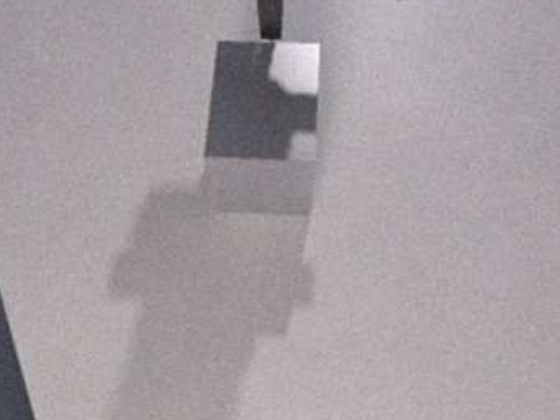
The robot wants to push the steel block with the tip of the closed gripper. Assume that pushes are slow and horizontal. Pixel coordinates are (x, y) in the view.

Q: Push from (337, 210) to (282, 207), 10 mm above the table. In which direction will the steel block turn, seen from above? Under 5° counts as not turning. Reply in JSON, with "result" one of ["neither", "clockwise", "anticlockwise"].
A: {"result": "clockwise"}
